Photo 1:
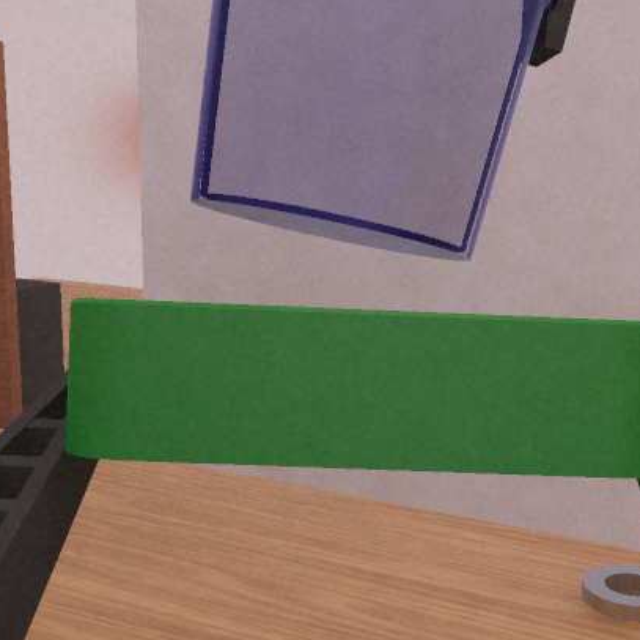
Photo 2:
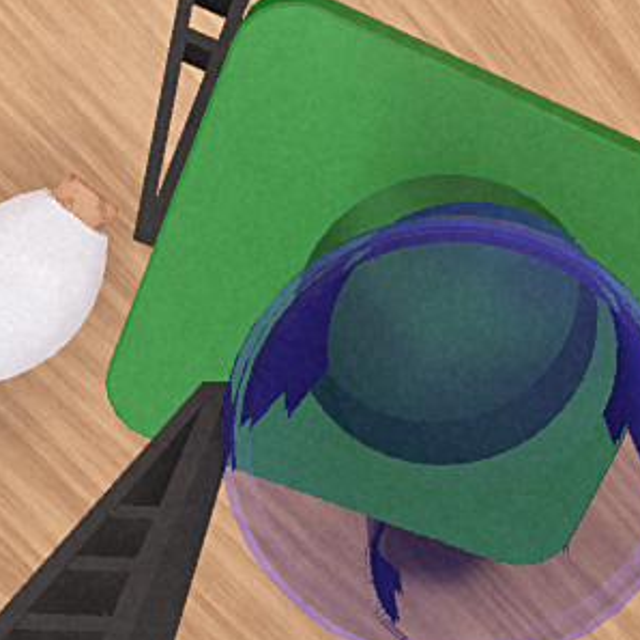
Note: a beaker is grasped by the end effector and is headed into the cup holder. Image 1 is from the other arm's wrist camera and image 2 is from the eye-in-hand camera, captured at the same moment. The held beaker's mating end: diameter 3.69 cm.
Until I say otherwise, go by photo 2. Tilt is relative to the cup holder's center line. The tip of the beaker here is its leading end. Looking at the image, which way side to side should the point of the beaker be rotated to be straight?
Left
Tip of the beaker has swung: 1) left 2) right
2
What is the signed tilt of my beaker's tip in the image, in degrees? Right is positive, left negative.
7°
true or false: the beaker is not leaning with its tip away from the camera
false
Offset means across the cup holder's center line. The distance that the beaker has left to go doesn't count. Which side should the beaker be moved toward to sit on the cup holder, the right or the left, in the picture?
left
